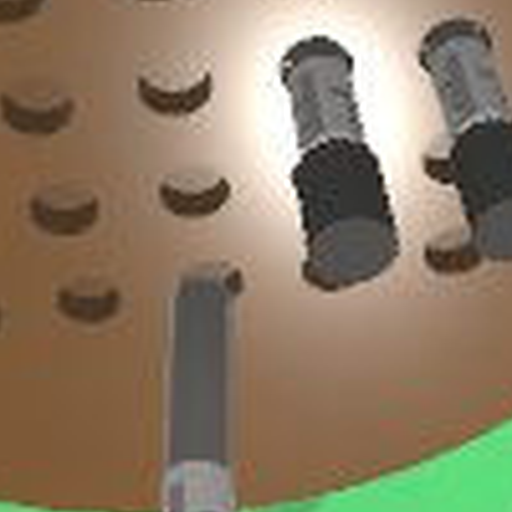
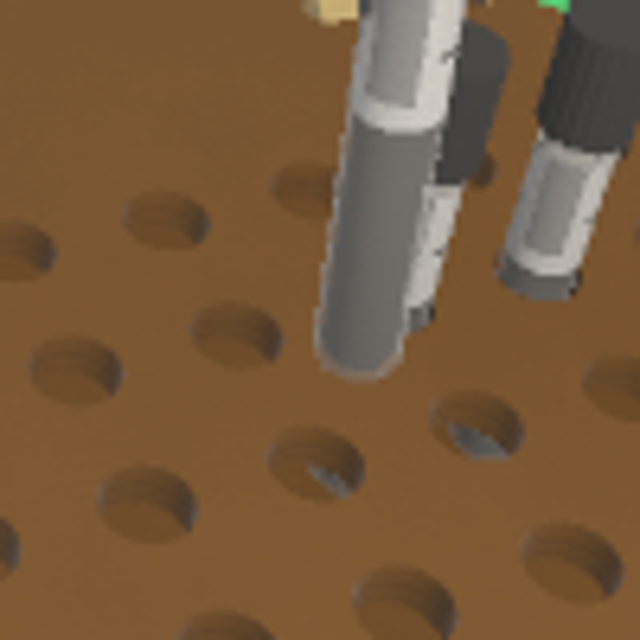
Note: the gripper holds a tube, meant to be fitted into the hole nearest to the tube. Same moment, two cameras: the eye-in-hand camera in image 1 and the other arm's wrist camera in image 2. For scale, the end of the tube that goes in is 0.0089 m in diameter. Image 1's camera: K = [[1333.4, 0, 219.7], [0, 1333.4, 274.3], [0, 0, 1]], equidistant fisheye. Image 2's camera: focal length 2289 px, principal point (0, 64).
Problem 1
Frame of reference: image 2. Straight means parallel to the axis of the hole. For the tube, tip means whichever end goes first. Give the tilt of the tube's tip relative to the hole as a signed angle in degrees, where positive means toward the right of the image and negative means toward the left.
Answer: +4°

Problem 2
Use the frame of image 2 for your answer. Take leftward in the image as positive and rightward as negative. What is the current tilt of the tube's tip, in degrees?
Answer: -4°

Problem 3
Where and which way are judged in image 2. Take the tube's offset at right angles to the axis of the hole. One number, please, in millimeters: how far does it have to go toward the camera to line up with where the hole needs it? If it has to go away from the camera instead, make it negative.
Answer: -2 mm

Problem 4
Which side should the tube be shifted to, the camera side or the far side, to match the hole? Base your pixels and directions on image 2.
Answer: The far side, 2 mm.

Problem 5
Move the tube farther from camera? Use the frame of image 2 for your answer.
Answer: Yes

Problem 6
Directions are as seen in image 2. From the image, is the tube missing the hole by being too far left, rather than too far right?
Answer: No

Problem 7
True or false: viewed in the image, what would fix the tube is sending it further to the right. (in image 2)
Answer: False
